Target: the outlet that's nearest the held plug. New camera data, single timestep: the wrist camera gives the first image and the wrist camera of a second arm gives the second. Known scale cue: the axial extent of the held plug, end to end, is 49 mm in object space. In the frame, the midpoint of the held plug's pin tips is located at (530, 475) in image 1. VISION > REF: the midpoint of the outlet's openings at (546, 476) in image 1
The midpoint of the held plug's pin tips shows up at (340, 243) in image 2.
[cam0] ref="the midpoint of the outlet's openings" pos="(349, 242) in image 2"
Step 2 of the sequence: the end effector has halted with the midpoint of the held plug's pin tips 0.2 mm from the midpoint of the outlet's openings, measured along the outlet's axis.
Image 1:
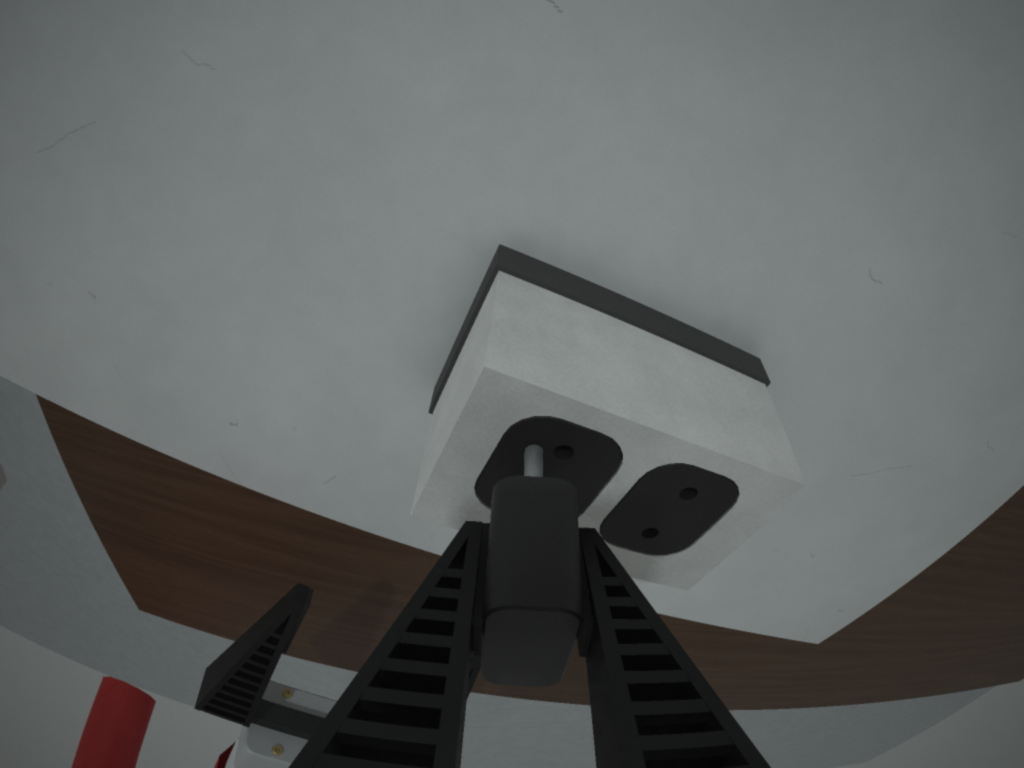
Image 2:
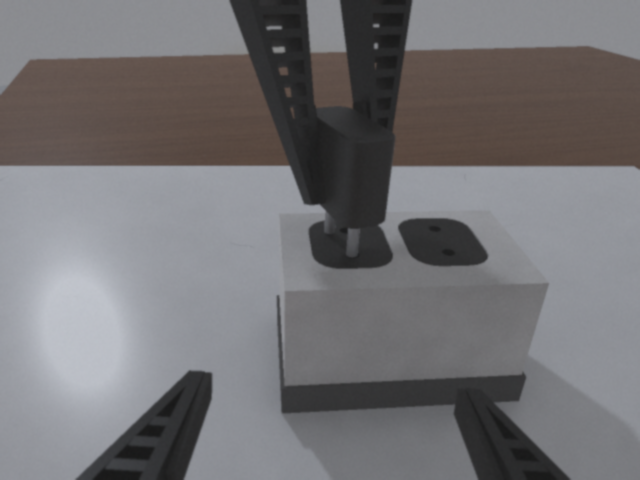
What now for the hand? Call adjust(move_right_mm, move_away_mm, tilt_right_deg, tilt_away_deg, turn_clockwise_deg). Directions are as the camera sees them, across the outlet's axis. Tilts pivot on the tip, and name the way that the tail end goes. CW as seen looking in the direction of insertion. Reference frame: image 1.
adjust(4.0, 0.4, -1, 0, 20)
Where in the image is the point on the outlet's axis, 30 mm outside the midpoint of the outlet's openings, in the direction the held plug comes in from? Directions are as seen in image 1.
(544, 576)
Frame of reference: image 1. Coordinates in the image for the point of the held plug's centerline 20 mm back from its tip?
(529, 540)
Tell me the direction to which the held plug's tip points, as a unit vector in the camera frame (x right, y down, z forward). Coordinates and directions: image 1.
[0.04, -0.63, 0.77]
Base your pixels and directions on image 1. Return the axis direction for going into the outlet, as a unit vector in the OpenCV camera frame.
[0.05, -0.63, 0.78]
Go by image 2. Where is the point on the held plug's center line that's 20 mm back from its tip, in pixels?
(343, 197)
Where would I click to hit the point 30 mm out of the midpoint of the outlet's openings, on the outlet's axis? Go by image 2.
(354, 171)
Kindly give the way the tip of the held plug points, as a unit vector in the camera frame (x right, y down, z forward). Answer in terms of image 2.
[-0.05, 0.86, 0.51]
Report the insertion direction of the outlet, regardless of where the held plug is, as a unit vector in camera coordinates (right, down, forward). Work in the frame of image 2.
[-0.03, 0.86, 0.51]
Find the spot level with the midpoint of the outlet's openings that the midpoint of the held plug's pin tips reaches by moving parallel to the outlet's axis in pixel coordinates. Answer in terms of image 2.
(340, 244)
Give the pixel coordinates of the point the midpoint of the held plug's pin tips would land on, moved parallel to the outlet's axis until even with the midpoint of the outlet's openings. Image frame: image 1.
(530, 475)
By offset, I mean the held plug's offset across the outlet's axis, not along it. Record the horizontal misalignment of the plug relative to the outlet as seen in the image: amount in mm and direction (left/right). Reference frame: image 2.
3.5 mm left
